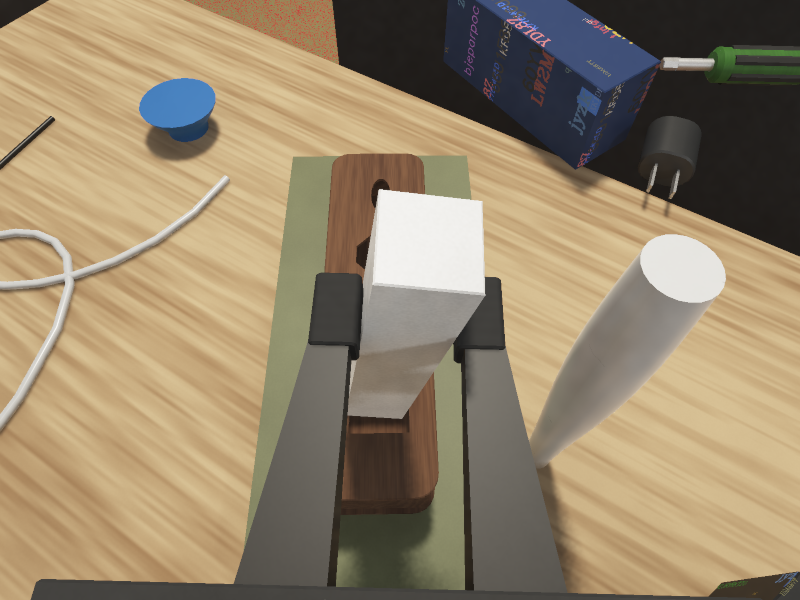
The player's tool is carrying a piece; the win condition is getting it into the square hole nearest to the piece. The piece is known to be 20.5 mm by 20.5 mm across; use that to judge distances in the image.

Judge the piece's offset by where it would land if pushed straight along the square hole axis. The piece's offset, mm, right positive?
-1 mm
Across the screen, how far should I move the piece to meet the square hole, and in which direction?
1 mm to the right
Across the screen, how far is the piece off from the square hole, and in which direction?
1 mm to the left
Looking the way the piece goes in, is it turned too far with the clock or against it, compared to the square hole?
With it
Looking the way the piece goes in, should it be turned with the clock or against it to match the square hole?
Against it
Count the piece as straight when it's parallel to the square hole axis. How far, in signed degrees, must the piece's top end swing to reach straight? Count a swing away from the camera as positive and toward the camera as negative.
+8°
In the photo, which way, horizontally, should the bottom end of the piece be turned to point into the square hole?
Right
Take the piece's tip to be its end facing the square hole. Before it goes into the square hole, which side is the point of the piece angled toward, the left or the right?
It's angled toward the left.
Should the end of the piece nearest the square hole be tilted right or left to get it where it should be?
right
